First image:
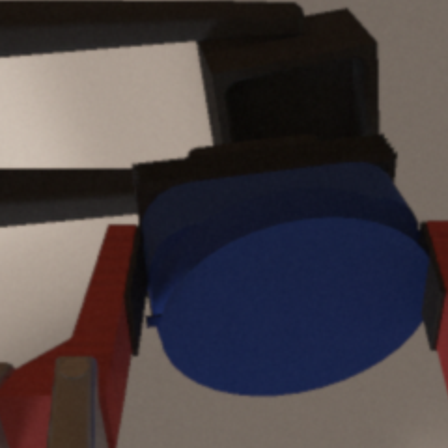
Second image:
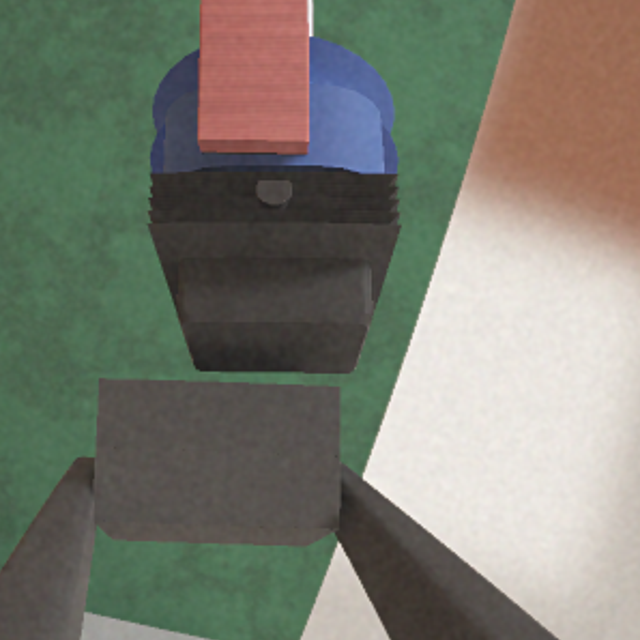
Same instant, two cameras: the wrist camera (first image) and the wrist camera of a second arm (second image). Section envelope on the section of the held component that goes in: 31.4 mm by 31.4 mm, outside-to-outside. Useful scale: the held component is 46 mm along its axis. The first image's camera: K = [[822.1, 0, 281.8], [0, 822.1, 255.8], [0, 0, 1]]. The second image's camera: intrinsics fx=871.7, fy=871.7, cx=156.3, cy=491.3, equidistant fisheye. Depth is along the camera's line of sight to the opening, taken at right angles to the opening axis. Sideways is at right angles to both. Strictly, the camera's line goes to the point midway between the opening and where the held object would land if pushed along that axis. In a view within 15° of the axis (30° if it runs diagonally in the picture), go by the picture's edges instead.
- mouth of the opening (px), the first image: [302, 133]
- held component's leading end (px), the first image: [252, 194]
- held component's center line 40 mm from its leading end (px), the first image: [294, 293]
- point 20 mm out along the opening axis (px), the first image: [325, 174]
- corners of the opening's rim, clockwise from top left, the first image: [227, 84], [365, 57], [369, 177], [244, 204]
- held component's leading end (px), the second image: [274, 349]
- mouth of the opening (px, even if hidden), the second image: [216, 409]
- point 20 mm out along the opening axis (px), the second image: [218, 309]
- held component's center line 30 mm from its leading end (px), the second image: [274, 196]
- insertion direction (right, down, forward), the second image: [-0.04, 0.99, -0.13]
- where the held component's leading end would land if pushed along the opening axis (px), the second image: [274, 390]
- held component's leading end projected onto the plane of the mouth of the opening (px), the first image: [246, 178]
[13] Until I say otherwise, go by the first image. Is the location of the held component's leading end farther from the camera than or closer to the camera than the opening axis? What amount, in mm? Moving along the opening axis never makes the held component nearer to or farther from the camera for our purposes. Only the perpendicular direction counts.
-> farther, 5 mm
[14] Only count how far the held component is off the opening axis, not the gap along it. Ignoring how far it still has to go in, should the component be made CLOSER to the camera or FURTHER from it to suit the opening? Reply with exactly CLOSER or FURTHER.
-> CLOSER
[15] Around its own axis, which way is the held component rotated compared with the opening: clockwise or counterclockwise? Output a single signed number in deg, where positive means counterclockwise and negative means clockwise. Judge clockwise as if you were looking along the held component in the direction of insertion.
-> -6
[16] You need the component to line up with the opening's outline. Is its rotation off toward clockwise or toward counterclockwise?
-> It's off toward clockwise.
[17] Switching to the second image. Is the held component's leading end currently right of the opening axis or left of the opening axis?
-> right
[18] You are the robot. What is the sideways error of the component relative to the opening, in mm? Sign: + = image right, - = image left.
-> +10 mm
